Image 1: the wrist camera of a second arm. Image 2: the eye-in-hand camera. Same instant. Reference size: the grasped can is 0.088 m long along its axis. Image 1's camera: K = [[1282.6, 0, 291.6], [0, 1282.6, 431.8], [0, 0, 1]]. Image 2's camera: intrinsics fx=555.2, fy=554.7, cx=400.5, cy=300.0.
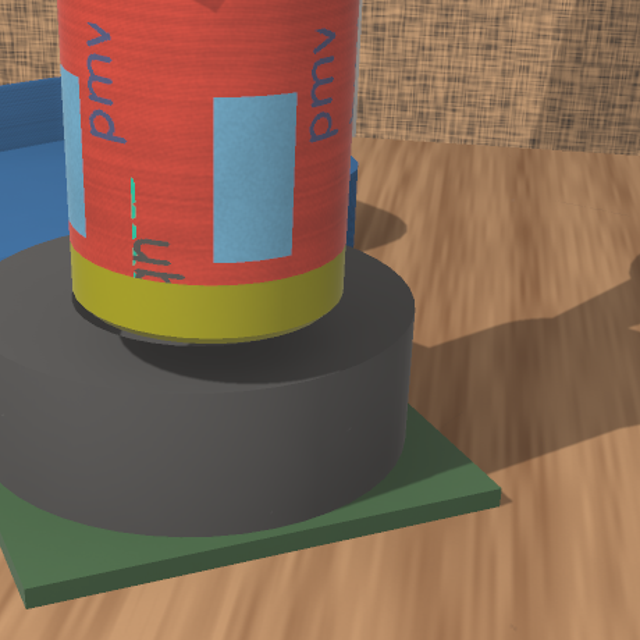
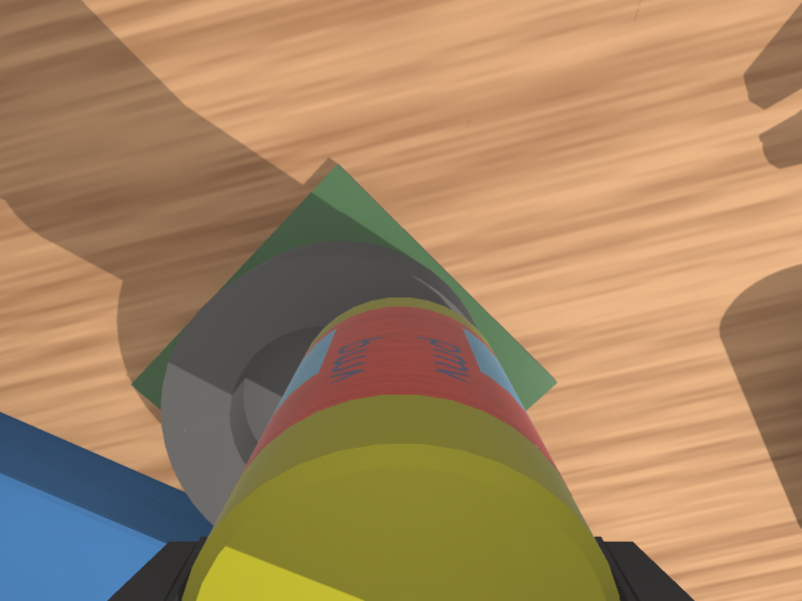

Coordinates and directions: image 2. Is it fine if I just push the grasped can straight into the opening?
Not yet. Move the grasped can 19.5 mm left and 16.0 mm away from the camera. Then slide it straight in.
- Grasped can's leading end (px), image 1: (208, 291)
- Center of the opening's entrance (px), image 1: (200, 293)
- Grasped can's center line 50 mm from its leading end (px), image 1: (209, 55)
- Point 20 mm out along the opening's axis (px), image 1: (199, 212)
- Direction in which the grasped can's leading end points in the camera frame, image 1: [-0.03, 0.88, 0.48]
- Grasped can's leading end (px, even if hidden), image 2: (400, 396)
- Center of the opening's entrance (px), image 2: (328, 421)
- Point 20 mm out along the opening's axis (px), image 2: (319, 453)
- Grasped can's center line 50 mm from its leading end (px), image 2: (400, 495)
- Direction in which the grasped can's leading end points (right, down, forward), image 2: [0.00, -0.22, 0.98]
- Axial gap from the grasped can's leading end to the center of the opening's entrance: 10.7 mm
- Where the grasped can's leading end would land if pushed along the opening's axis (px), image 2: (400, 382)
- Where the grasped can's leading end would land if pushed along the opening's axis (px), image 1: (209, 336)
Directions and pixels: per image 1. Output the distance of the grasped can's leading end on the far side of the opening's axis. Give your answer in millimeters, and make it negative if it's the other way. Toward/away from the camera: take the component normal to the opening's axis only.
-25.2
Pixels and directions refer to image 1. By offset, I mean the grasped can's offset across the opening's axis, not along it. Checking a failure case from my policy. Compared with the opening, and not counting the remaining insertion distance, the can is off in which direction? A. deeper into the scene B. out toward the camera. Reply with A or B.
B
